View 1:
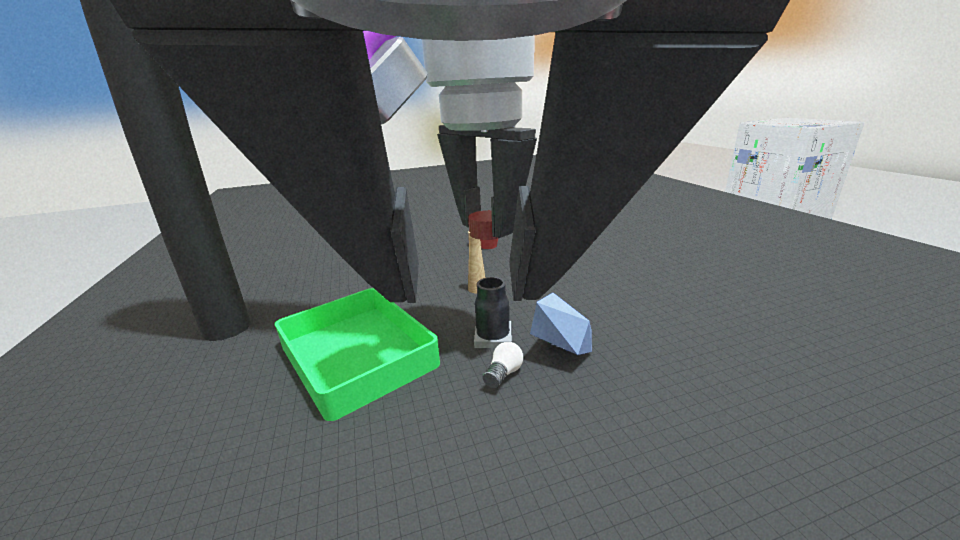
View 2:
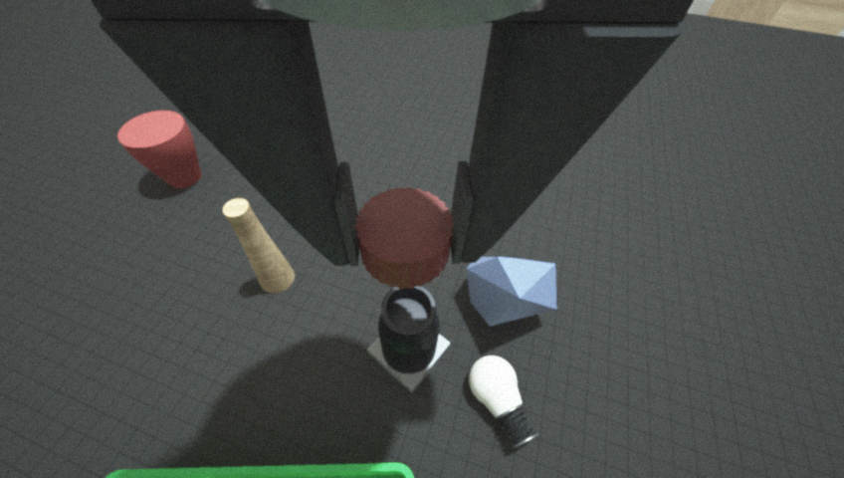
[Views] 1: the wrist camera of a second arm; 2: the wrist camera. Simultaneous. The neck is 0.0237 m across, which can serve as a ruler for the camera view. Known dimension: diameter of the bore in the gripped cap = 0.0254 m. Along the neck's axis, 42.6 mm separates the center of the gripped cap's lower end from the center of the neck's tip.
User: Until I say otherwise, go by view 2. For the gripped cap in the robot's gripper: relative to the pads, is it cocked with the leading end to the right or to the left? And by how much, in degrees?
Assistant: 0°
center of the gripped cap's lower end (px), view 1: (488, 233)
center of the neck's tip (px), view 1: (490, 282)
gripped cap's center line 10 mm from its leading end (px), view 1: (487, 221)
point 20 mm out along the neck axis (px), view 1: (490, 260)
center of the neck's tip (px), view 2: (408, 307)
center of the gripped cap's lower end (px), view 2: (405, 249)
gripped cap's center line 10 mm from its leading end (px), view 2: (404, 231)
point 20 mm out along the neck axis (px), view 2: (408, 284)
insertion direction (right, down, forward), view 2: [-0.02, 0.60, 0.80]
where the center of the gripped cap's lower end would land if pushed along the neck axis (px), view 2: (406, 306)
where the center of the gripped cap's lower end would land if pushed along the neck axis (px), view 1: (490, 282)
